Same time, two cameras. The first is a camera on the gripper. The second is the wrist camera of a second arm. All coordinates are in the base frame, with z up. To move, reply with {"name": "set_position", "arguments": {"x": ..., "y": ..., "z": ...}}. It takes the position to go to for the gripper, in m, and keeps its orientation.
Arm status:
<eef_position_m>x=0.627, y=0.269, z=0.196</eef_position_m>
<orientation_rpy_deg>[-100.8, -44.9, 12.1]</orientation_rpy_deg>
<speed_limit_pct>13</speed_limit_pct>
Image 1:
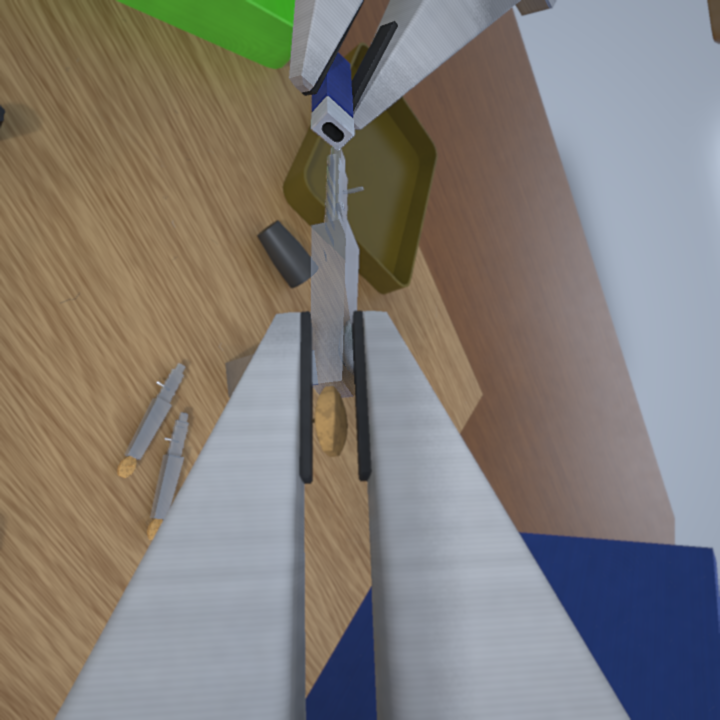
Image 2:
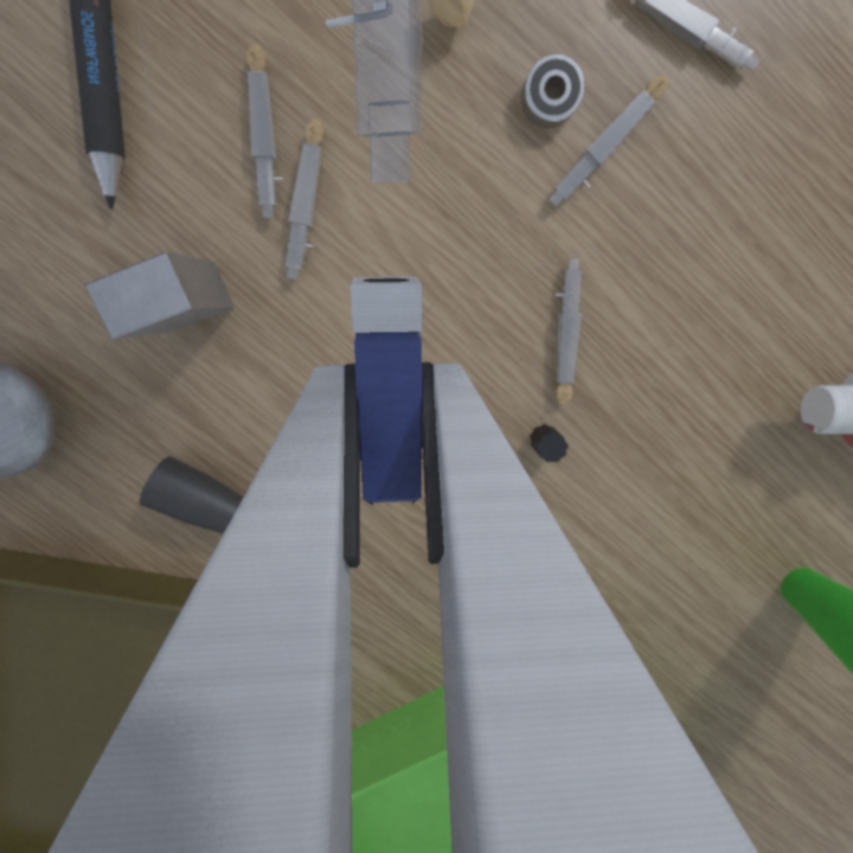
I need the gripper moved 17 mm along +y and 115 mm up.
{"name": "set_position", "arguments": {"x": 0.627, "y": 0.286, "z": 0.311}}
